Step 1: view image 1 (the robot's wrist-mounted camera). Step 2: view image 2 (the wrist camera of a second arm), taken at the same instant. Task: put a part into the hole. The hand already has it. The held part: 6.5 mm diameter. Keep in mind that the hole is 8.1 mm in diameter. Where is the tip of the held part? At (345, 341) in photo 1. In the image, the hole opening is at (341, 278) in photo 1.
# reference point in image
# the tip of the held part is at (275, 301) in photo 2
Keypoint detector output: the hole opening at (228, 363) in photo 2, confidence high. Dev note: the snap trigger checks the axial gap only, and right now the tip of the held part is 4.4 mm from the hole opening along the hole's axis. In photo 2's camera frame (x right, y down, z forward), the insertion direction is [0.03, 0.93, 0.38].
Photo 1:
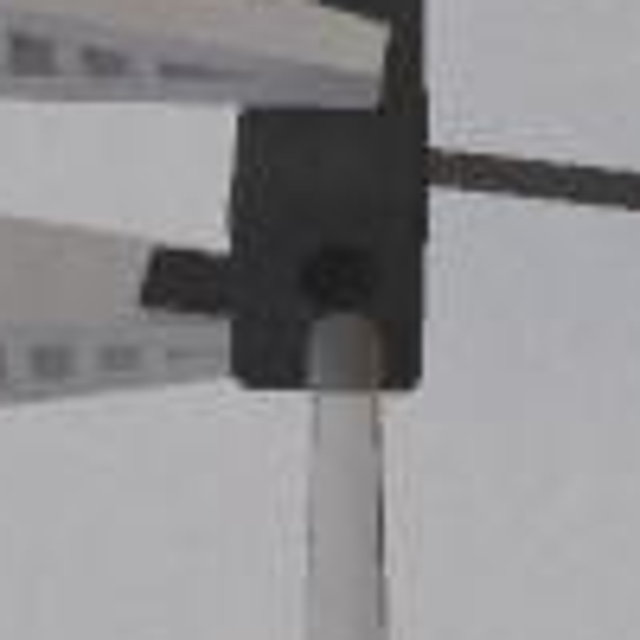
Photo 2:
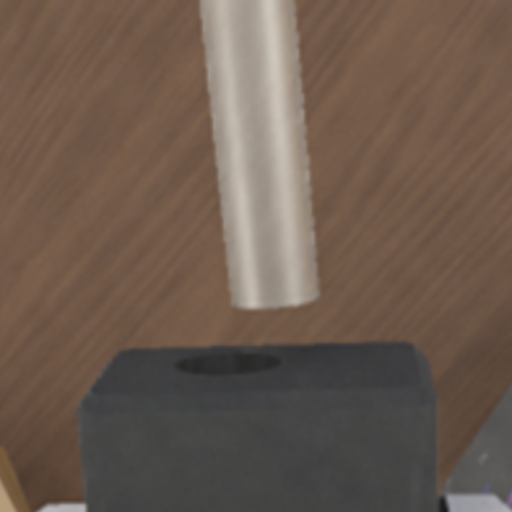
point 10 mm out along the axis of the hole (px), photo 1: (338, 351)
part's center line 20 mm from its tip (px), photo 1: (345, 490)
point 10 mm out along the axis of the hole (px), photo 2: (221, 225)
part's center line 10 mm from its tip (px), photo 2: (262, 160)
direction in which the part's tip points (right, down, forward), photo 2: [0.08, 0.93, 0.35]
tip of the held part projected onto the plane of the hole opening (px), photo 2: (278, 360)
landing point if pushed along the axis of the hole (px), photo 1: (347, 309)
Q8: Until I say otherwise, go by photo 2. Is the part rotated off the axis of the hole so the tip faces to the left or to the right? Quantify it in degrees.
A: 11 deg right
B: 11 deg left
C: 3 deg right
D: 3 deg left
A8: C
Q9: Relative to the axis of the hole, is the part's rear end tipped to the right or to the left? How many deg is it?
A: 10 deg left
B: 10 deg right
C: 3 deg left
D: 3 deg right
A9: C
